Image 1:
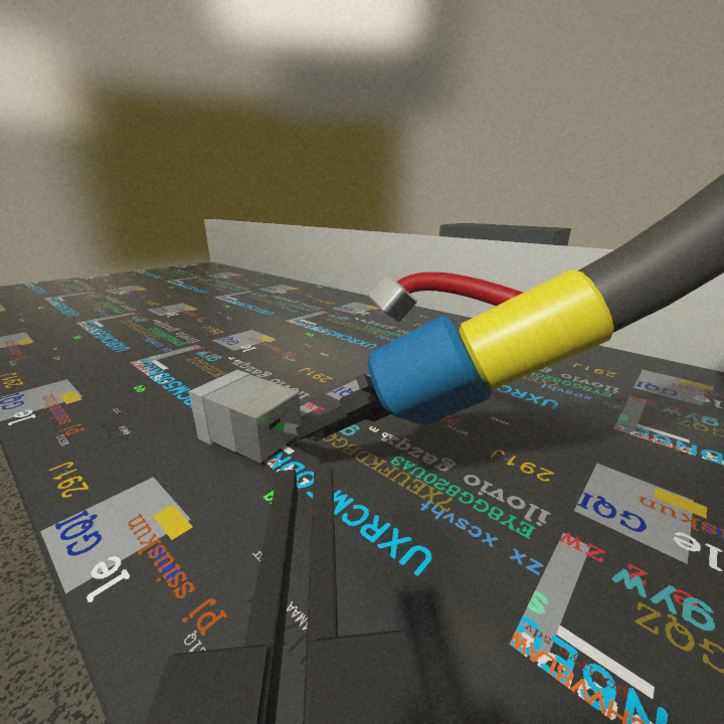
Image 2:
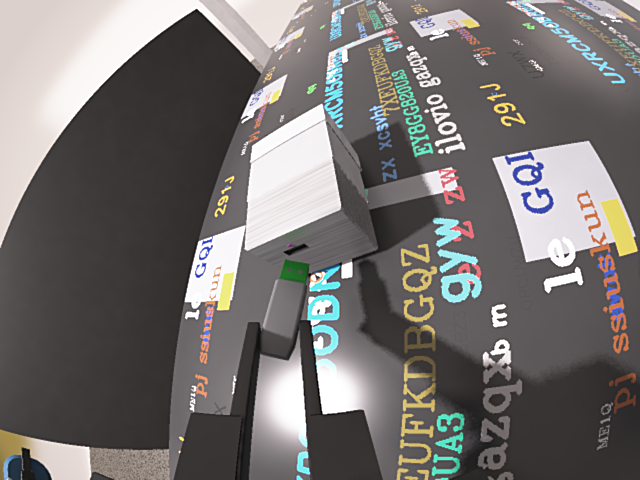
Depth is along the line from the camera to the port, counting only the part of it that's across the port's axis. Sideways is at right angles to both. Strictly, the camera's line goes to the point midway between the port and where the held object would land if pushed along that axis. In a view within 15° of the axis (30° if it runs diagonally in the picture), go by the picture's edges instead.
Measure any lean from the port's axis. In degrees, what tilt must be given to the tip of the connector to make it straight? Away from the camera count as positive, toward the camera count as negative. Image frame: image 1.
-15.7°
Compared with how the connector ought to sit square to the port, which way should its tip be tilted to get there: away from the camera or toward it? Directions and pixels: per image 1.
Toward it
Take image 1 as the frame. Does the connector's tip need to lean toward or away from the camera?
It needs to lean toward the camera.
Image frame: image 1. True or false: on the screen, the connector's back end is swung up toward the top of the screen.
True
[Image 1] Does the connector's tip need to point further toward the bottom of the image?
No
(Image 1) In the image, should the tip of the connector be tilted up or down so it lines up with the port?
up
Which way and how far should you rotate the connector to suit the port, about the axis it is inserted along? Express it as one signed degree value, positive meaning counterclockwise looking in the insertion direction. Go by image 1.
+34.1°
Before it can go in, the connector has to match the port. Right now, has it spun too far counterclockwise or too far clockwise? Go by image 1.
clockwise
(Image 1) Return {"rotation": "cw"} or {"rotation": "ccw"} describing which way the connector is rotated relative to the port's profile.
{"rotation": "cw"}
